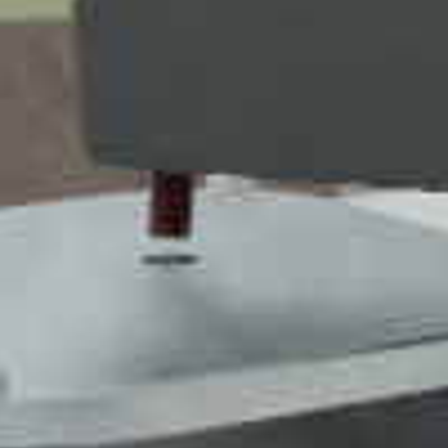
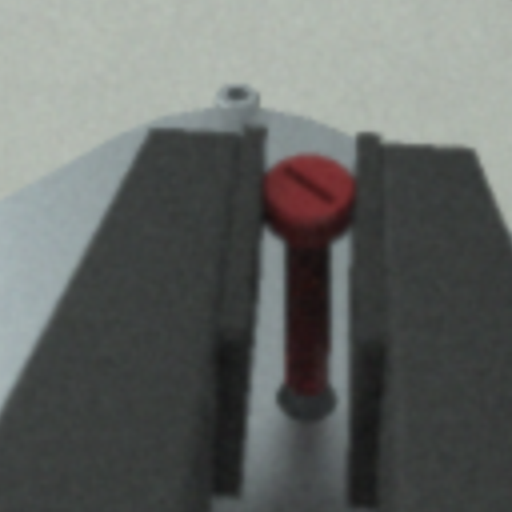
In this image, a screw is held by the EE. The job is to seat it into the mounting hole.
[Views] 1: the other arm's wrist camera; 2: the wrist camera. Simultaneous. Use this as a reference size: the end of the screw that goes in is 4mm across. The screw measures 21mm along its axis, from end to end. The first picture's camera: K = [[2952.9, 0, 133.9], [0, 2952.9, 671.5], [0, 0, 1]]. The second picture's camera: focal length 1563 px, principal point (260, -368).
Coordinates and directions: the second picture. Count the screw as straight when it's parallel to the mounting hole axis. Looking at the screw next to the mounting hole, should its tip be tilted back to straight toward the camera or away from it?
Its tip should be tilted back toward the camera.
